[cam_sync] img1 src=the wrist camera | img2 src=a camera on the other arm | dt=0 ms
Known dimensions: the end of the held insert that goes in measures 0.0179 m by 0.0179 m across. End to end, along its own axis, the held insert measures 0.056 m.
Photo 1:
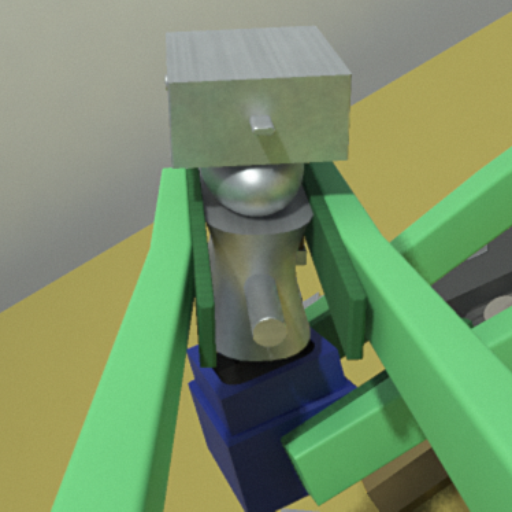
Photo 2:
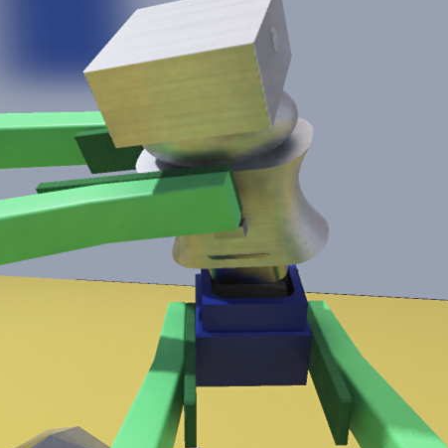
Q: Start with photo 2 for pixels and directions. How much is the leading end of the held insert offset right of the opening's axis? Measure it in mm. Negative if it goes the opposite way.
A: +0.5
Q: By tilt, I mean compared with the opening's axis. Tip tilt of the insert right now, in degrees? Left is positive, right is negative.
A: -14°
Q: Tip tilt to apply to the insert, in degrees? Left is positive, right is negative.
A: +14°
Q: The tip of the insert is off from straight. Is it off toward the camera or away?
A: away
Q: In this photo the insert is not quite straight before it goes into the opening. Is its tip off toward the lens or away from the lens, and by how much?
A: Away from the lens, 12°
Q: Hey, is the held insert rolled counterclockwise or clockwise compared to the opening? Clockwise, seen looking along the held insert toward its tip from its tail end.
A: Clockwise
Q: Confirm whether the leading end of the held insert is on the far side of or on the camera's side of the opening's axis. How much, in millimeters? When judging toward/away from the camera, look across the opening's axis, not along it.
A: Camera's side, 0.4 mm
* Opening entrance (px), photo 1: (256, 349)
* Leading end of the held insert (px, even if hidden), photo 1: (251, 324)
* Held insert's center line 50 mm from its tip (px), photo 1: (249, 85)
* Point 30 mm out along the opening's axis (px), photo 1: (215, 208)
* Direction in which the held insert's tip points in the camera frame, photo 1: [0.04, 0.94, 0.35]
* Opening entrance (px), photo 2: (250, 275)
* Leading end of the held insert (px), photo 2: (253, 258)
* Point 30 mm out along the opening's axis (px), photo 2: (256, 158)
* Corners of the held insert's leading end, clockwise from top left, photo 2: (226, 236), (293, 233), (284, 283), (212, 285)
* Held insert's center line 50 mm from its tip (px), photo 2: (195, 57)
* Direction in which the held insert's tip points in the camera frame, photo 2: [0.26, 0.74, 0.62]
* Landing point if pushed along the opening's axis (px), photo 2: (252, 276)
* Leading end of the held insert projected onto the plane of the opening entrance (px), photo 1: (258, 347)
